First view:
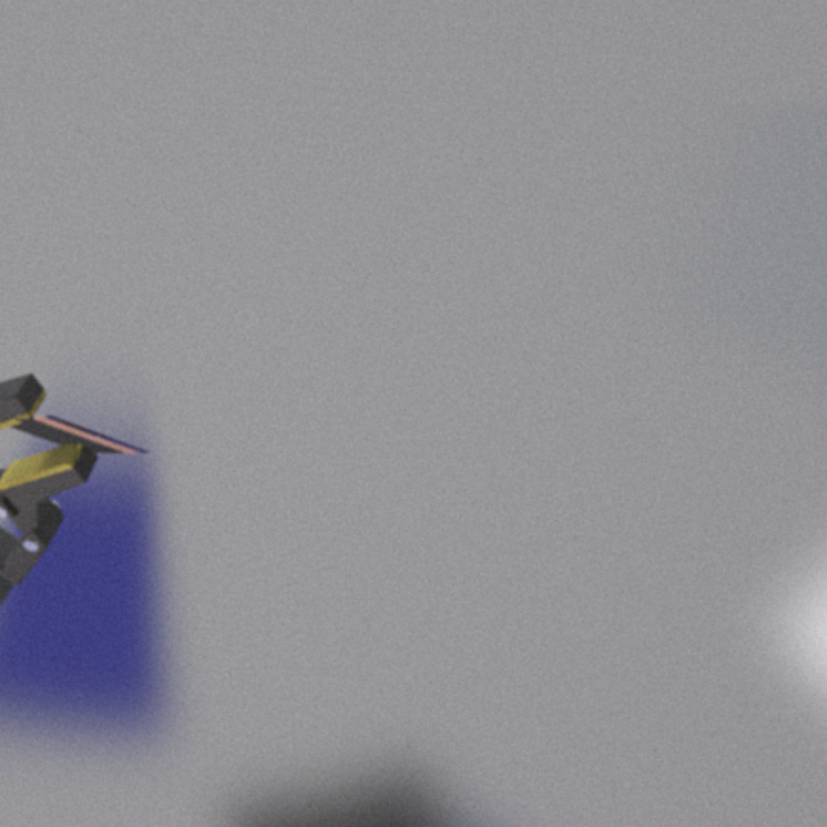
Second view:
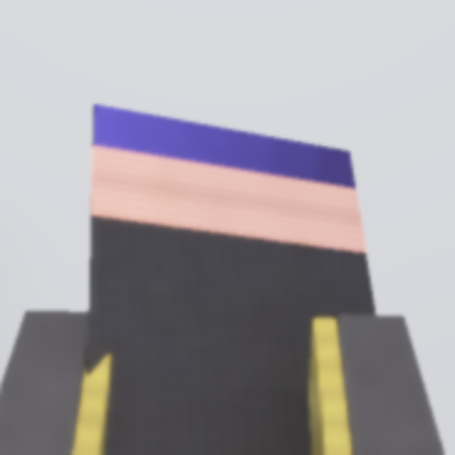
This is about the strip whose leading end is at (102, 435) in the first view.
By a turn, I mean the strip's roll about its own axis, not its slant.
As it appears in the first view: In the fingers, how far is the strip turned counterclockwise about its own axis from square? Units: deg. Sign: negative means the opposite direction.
29
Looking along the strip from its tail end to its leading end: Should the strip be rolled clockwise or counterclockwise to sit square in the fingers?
counterclockwise
